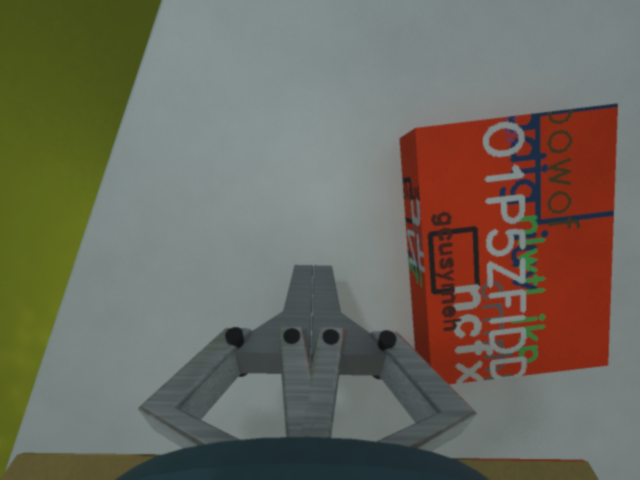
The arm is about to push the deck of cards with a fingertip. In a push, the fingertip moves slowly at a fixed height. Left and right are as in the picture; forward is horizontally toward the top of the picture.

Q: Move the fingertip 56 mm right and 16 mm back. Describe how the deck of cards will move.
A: It slides, and turns counterclockwise by about 20° (seen from above).
